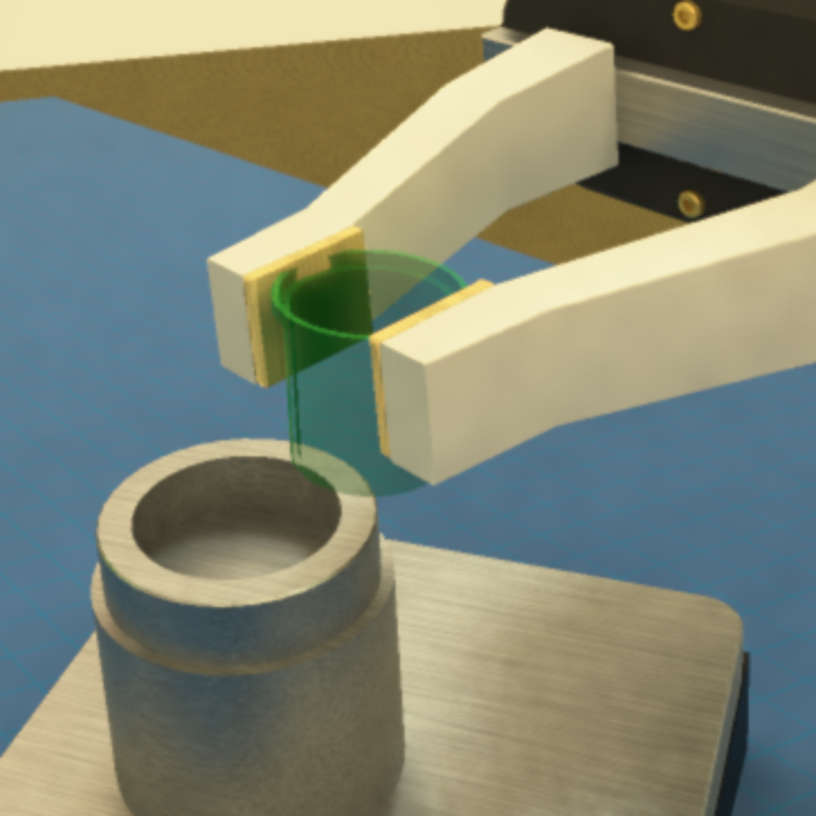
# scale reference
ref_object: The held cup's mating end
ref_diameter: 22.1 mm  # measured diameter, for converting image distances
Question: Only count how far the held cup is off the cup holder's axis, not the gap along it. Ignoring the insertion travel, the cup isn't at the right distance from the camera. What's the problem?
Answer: It's too close to the camera.

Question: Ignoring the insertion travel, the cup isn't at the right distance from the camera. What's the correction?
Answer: Move it farther from the camera.

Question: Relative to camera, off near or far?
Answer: Near

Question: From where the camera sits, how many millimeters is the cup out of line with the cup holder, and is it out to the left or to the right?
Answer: 21 mm, to the right

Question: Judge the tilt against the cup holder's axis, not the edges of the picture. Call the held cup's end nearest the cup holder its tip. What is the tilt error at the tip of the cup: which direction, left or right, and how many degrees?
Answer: Left, 4°

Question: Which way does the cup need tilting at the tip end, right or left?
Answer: Right

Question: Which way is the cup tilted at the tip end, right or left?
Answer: Left
